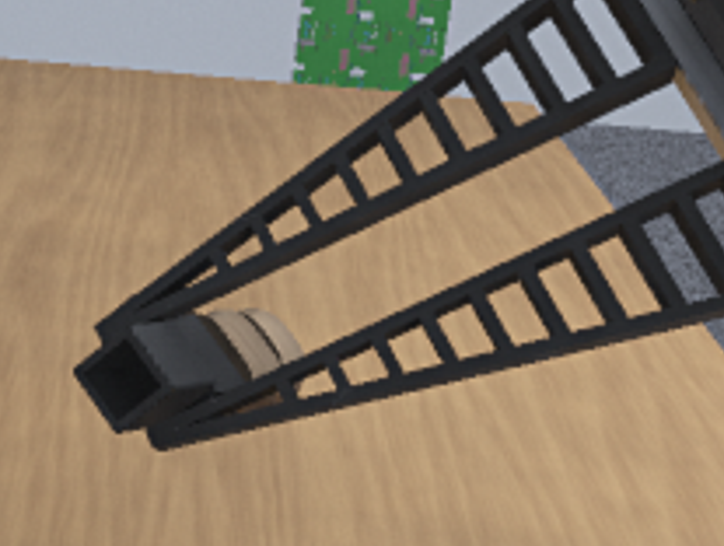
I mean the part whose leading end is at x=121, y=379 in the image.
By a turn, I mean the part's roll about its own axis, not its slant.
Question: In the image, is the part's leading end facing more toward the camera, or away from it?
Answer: Toward

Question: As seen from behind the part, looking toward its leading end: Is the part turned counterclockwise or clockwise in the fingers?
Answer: Clockwise

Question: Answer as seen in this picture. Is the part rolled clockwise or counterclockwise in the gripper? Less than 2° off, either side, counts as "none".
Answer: Counterclockwise
